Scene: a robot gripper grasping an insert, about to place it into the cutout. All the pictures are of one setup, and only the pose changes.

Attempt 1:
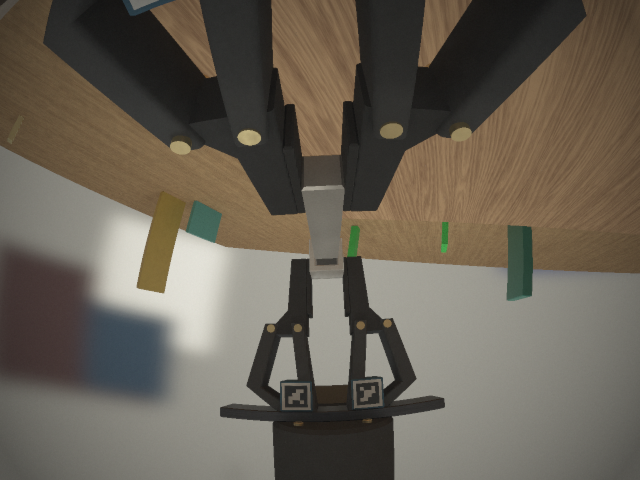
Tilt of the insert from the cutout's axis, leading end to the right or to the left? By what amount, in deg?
0°

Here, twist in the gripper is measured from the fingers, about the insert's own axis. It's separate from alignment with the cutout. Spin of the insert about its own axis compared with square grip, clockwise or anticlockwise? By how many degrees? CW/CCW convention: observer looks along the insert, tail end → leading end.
0°

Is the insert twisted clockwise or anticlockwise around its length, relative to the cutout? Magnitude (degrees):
0°

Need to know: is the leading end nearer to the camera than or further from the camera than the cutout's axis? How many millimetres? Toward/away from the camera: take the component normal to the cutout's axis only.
0 mm

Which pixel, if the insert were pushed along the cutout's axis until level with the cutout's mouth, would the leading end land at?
[326, 253]

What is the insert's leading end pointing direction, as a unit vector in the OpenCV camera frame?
[0.03, 0.33, 0.94]

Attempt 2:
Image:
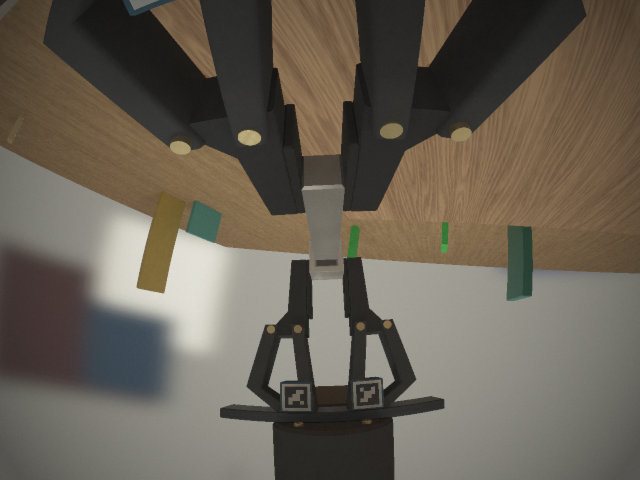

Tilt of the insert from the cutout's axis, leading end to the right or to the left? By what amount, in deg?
0°

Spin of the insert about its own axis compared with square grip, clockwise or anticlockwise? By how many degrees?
0°

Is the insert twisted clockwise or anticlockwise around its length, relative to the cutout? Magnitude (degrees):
0°

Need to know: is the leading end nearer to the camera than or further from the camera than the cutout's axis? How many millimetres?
0 mm

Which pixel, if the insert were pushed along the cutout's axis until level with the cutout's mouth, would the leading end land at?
[326, 255]

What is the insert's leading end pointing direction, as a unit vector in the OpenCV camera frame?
[0.03, 0.34, 0.94]
